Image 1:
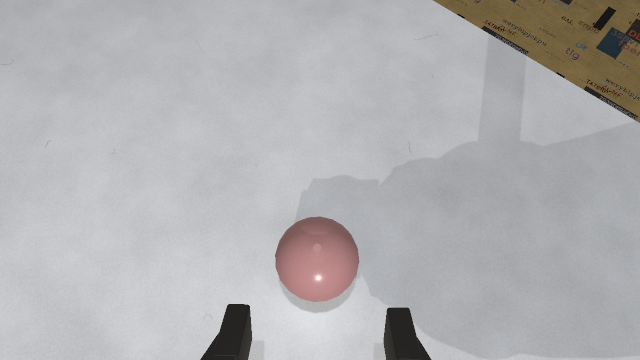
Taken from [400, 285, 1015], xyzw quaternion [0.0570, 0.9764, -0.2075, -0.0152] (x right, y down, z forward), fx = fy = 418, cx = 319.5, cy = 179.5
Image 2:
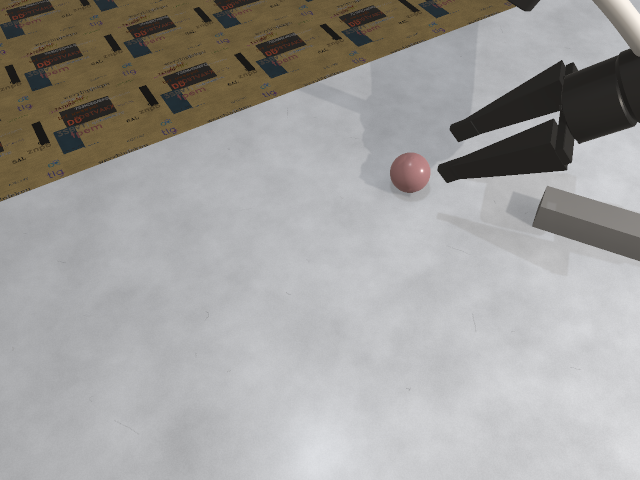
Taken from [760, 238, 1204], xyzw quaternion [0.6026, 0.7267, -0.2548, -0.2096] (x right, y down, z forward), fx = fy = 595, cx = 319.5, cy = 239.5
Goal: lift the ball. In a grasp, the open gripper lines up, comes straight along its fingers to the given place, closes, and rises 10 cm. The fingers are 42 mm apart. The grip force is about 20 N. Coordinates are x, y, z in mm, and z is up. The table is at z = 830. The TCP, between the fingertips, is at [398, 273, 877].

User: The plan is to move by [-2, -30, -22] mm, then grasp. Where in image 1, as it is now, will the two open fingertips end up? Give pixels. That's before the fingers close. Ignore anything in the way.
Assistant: [261, 246] and [369, 249]

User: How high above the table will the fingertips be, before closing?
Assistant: 25 mm

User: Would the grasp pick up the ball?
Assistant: Yes
